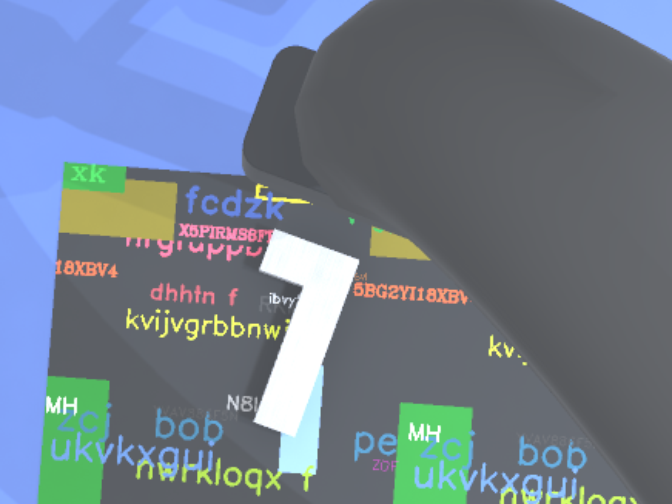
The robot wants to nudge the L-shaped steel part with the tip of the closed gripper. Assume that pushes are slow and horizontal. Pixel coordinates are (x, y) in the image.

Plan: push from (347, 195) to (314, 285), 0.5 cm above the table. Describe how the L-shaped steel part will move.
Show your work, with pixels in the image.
In the image, it goes mostly down.
The center of mass is at (302, 324).
The push's line passes through the center of mass.
Pushing down, through the center of mass, slides it with almost no turn.
Answer: It slides along with almost no turn.
